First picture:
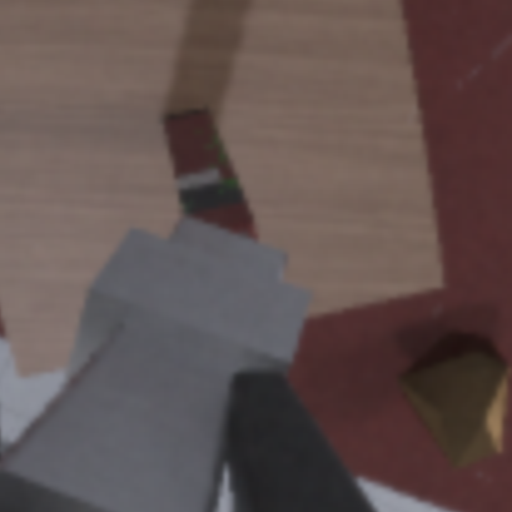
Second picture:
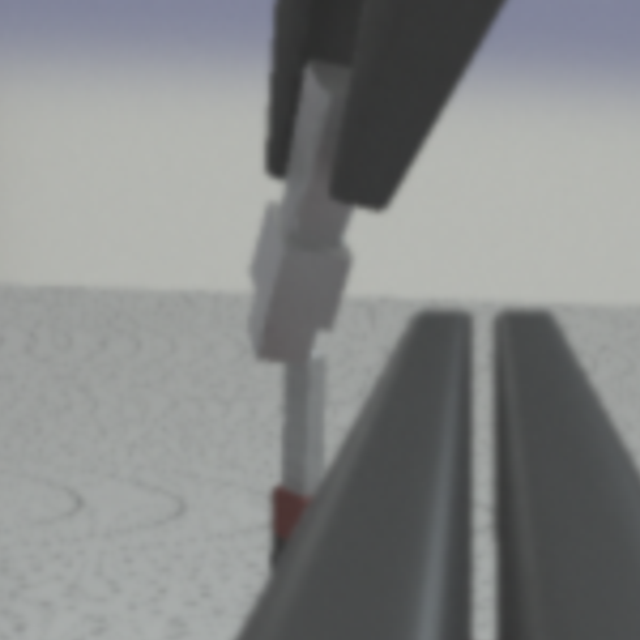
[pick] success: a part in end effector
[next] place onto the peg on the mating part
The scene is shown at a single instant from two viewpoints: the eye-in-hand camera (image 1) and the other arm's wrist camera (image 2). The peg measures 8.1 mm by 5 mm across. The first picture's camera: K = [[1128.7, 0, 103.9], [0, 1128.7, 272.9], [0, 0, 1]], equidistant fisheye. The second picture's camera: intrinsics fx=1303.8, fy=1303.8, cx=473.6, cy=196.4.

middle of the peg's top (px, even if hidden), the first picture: (248, 326)
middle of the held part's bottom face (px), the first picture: (223, 271)
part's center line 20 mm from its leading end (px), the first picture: (187, 347)
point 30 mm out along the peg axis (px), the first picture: (278, 432)
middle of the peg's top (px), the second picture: (306, 351)
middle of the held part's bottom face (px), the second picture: (276, 345)
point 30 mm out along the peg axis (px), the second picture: (310, 214)
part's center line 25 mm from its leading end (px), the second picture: (306, 239)
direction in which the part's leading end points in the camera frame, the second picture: [-0.29, 0.90, 0.33]
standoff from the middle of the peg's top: 3 mm
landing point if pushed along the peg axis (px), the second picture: (276, 361)
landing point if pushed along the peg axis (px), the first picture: (221, 262)
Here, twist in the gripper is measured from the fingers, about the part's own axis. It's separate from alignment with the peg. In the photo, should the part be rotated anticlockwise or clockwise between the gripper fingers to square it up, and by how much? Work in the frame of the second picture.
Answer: It should be rotated 14° anticlockwise between the fingers.
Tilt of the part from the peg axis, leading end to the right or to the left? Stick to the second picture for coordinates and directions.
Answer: left
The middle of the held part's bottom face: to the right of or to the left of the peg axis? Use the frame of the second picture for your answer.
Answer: left
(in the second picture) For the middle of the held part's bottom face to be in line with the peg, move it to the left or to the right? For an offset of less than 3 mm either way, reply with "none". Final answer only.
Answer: right
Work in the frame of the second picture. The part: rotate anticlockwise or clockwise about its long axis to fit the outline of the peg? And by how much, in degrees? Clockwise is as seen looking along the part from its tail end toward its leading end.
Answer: 28° anticlockwise
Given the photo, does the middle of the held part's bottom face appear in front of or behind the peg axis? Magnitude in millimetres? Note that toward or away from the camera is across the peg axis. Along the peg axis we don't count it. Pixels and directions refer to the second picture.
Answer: 7 mm in front
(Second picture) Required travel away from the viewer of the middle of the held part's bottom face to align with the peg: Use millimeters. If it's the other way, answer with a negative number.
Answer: 7
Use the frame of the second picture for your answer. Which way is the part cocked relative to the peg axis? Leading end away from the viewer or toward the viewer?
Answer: away
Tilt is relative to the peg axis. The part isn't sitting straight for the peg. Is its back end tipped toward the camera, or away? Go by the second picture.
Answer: Toward
